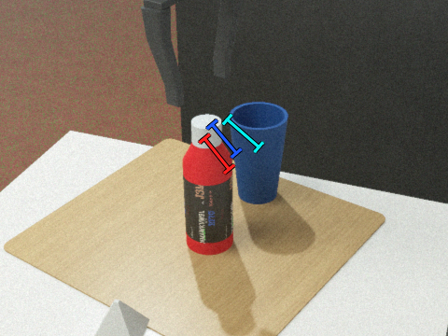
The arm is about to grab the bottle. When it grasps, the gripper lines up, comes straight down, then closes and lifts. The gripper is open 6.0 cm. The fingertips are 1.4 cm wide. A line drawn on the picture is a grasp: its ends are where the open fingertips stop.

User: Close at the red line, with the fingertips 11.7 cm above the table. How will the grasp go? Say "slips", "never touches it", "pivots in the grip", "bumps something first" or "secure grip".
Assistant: bumps something first
